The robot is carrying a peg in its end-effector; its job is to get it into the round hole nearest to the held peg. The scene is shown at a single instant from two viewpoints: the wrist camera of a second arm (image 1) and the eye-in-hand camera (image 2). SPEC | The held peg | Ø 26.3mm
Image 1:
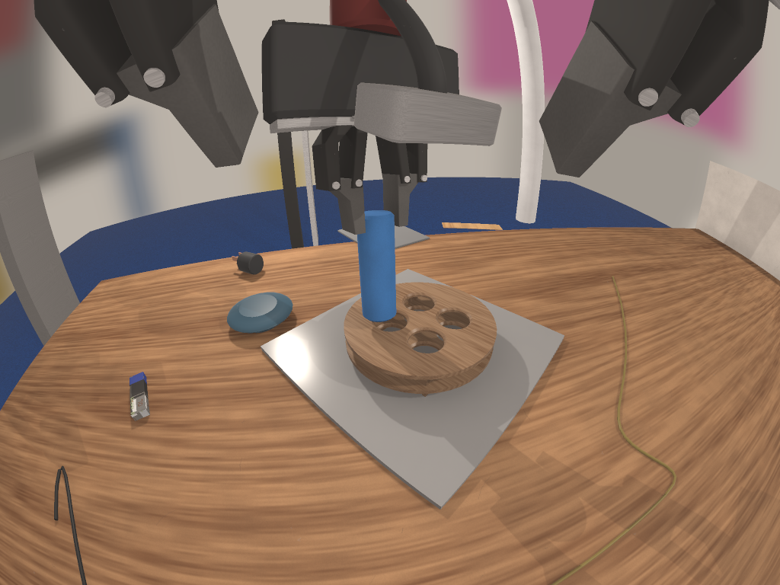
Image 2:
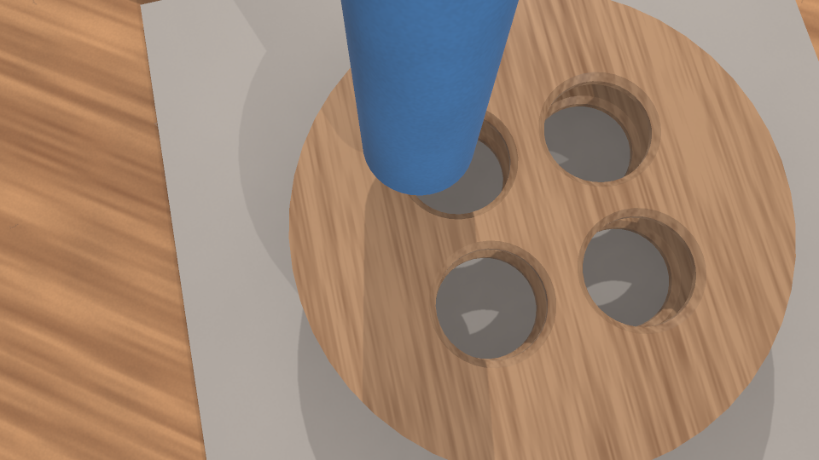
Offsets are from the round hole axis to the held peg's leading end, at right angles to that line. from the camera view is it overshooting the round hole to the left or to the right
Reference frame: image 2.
to the left
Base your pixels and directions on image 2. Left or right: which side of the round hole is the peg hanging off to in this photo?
left
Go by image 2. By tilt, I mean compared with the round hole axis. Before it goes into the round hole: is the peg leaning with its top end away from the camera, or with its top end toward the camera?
away
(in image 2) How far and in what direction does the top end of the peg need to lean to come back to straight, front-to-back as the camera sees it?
6° toward the camera
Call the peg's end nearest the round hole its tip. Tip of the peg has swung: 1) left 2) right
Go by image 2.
1
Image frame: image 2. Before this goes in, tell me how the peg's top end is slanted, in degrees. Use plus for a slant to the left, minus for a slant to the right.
-3°
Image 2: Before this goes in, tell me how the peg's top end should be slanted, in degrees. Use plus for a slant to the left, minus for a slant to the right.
+3°
